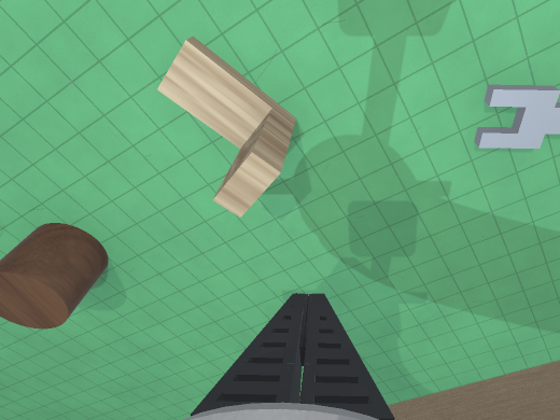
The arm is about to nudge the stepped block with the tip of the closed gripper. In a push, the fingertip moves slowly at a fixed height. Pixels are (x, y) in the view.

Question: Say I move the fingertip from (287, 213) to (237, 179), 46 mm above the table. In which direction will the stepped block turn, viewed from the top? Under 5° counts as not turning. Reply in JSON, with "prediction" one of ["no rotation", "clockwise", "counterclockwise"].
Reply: {"prediction": "clockwise"}
